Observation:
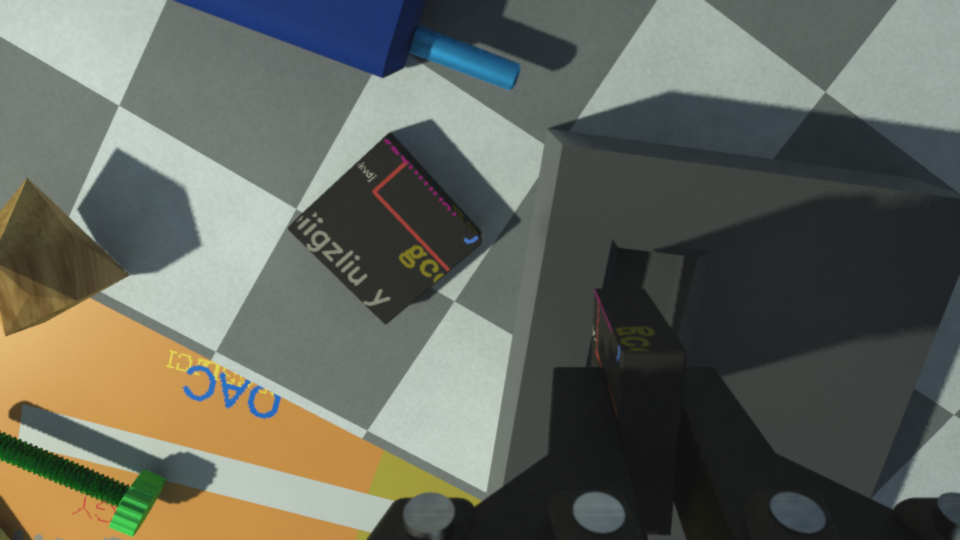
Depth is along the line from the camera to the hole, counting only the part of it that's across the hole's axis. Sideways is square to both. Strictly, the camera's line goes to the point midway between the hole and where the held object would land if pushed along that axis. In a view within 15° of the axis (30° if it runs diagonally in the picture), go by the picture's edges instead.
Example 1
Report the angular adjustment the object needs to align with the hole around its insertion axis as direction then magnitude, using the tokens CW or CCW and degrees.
CW 7.8
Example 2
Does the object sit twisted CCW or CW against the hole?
It sits twisted 7.8° CCW.
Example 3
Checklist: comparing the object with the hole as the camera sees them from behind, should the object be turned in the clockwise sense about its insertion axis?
Yes
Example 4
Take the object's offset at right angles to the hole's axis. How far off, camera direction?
3.7 mm too close to the camera.
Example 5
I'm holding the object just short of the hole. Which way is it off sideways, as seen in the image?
Left.
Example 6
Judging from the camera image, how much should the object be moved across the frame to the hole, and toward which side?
5.2 mm toward the right
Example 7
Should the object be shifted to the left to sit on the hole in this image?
No
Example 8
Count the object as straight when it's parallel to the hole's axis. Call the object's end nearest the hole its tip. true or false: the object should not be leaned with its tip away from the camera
true
